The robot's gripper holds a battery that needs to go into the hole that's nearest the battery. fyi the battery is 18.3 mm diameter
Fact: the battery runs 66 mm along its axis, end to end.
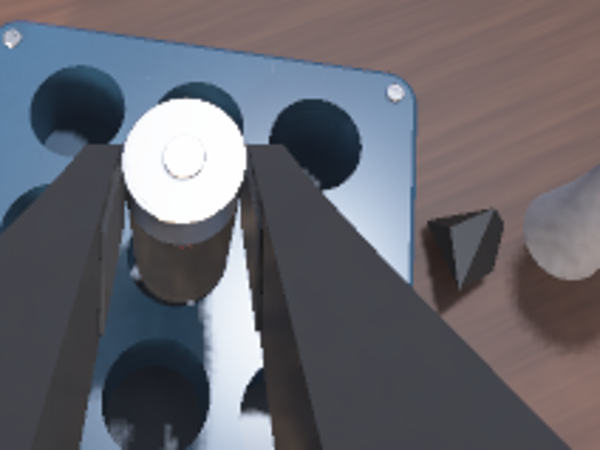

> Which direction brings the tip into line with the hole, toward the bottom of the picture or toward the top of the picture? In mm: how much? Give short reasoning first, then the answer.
Tip at (182, 253), hole at (178, 252)
Gap along the axis ≈ 1.5 mm
Pushed straight in, it lands at (181, 254)
Its miss has a component of 2.5 px toward the bottom of the picture
Scale that way ≈ 5.29 px/mm
Offset = 2.5 / 5.29 = 0.5 mm
=> 0.5 mm up
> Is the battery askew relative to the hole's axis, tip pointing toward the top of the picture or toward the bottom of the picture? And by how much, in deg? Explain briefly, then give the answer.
Tip at (182, 253)
50 mm back along its center line: (183, 185)
If it were straight, that would be at (195, 175)
The difference has a component of 10.6 px toward the bottom of the picture
At about 6.36 px/mm, that's 10.6 / 6.36 = 1.7 mm
Its top leans asin(1.7 / 50) = 2° that way, so its tip points toward the top of the picture
=> 2° up
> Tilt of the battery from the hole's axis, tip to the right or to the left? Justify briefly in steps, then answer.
Tip at (182, 253)
50 mm back along its center line: (183, 185)
If it were straight, that would be at (195, 175)
The difference has a component of 11.0 px to the left
At about 6.29 px/mm, that's 11.0 / 6.29 = 1.7 mm
Its top leans asin(1.7 / 50) = 2° that way, so its tip points to the right
=> right
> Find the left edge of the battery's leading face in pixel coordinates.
(135, 252)
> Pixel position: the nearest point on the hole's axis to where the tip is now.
(178, 250)
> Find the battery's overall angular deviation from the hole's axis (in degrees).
3
